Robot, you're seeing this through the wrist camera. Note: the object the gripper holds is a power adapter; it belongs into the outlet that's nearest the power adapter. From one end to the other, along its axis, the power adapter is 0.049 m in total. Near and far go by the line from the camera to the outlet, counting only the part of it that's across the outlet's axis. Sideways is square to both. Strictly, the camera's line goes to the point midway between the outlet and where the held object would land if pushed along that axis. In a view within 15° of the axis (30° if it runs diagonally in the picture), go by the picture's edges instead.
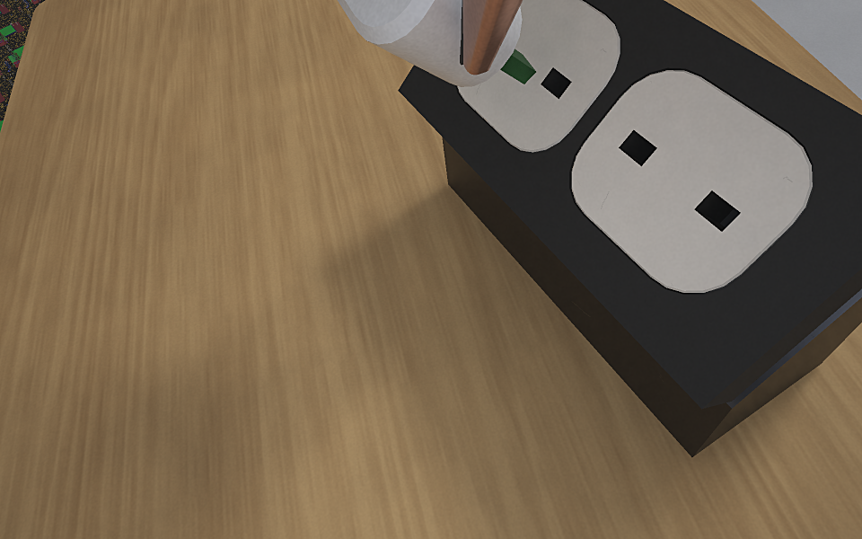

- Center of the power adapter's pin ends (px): (501, 40)
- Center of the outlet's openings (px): (528, 61)
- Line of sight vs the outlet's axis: 40°
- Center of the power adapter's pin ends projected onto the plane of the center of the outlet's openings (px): (515, 50)
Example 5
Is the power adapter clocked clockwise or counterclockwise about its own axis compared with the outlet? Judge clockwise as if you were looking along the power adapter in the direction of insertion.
Clockwise
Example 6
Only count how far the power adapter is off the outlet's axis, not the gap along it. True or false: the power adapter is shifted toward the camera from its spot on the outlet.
False
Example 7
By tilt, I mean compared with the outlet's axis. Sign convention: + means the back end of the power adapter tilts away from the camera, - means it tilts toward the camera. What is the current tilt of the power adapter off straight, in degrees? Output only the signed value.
-5
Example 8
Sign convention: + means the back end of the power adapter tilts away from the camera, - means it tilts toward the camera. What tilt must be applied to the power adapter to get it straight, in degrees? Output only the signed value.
+5
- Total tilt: 5°
